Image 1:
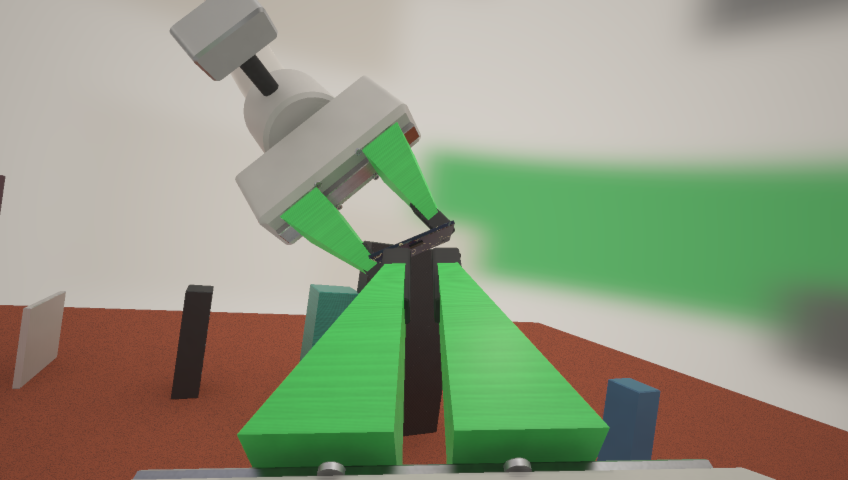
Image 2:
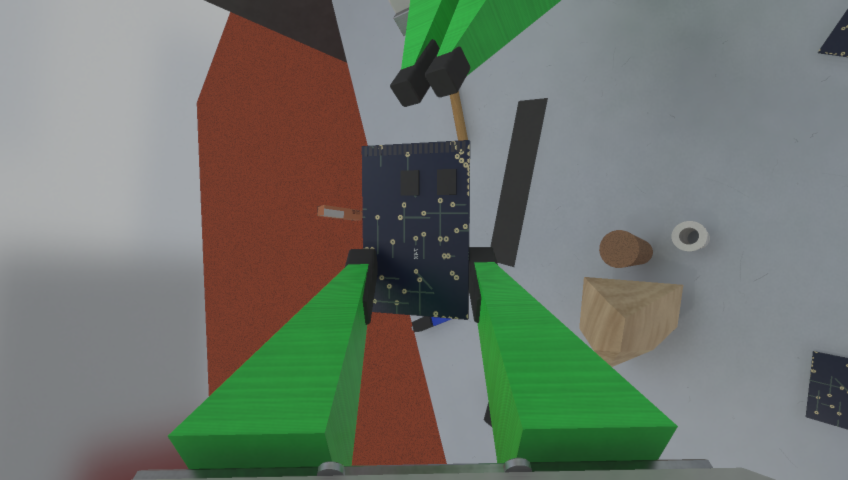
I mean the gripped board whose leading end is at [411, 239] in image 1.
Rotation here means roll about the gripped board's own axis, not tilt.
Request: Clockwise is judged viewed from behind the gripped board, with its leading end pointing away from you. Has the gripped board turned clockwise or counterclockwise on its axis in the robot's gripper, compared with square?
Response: Counterclockwise
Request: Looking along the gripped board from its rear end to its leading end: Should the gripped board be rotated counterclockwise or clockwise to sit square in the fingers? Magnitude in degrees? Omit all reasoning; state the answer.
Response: 18° clockwise
